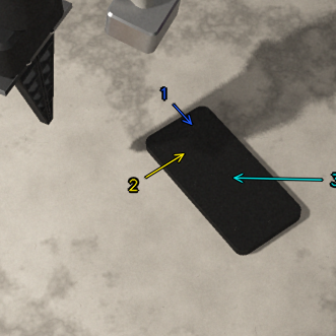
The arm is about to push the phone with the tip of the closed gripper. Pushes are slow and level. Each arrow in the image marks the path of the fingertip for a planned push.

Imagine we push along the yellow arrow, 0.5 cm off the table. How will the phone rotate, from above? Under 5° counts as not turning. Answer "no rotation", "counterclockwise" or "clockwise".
clockwise
